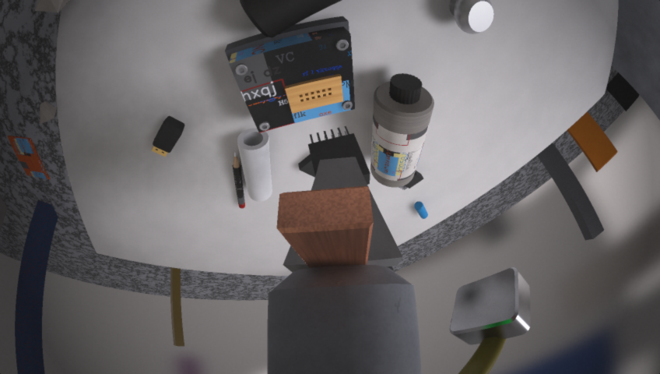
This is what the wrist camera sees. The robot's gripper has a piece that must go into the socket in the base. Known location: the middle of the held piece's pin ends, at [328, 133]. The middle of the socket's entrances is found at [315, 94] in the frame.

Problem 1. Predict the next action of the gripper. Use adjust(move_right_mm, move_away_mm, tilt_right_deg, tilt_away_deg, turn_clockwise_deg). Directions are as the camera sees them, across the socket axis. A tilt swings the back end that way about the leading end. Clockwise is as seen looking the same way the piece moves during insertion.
adjust(0.1, 0.0, 0, 0, 0)
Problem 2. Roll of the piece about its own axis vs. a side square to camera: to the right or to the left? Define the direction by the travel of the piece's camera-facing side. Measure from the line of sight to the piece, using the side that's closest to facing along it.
Right
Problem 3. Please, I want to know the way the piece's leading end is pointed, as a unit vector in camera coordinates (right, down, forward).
[-0.22, -0.81, 0.54]
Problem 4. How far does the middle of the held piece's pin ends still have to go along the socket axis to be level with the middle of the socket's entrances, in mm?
35.2 mm
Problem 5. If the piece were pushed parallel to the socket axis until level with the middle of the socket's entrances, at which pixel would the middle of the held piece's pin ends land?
[315, 94]
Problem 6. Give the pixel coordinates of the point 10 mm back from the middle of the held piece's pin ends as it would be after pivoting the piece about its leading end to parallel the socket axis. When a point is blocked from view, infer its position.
[333, 147]
